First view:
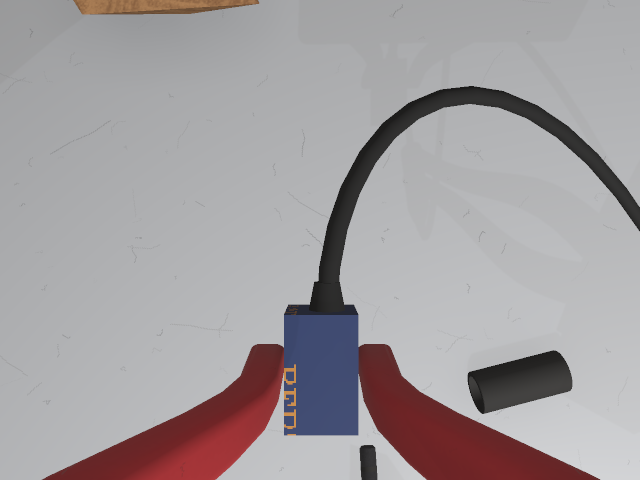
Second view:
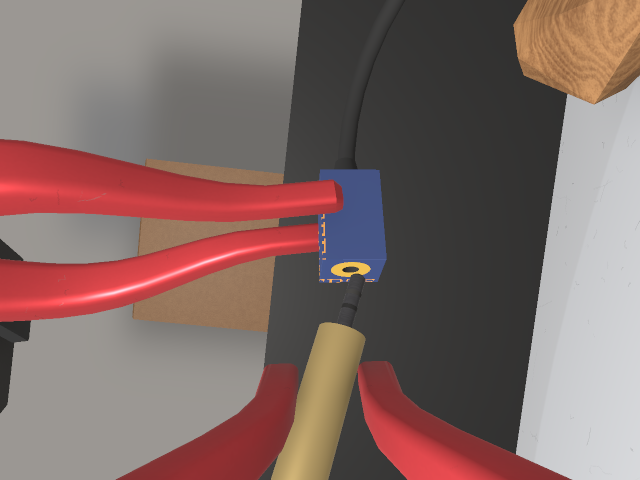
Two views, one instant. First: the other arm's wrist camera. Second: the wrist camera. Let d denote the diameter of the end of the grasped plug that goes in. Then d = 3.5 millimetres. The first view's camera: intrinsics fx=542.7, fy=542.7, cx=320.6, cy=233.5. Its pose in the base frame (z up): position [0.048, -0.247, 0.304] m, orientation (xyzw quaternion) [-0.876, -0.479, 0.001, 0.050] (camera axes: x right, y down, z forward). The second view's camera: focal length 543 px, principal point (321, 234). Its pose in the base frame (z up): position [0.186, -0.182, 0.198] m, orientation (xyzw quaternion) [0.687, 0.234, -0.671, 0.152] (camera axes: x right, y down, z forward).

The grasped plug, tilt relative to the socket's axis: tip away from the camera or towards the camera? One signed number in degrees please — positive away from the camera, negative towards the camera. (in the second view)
5
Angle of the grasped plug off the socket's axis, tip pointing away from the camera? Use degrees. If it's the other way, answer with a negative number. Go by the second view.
5
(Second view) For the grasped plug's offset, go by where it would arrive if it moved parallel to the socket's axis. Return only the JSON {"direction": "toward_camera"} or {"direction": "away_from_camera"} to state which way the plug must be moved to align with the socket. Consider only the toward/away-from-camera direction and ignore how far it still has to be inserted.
{"direction": "away_from_camera"}
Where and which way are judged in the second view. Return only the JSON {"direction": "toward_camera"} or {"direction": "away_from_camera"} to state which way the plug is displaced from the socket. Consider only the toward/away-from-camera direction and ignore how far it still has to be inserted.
{"direction": "toward_camera"}
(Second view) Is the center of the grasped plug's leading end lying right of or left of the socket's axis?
right
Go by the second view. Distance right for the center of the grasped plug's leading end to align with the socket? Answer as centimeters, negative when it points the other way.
-0.18
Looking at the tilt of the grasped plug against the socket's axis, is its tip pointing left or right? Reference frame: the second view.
right
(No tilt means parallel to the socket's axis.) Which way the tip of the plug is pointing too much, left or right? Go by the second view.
It points too much to the right.
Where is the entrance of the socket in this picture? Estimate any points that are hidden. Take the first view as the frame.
(326, 423)
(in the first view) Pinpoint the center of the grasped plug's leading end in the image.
(367, 445)
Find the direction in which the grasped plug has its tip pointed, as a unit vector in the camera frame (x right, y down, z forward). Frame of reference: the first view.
[-0.04, -0.95, 0.30]
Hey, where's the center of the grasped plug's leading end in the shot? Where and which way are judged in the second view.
(358, 276)
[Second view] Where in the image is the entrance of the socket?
(350, 269)
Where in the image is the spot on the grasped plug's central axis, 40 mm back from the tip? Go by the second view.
(305, 457)
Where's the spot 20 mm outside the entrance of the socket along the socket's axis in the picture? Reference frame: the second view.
(354, 350)
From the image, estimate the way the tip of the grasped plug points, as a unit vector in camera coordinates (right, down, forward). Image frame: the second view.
[0.29, -0.84, 0.46]
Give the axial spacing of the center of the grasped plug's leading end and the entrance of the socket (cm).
0.51 cm
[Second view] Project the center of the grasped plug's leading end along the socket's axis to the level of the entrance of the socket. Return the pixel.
(357, 255)
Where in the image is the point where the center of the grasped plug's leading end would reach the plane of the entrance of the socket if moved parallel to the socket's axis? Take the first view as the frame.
(367, 422)
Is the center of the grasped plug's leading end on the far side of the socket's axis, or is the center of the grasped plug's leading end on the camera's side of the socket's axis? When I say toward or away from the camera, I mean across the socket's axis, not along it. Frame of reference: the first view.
far side
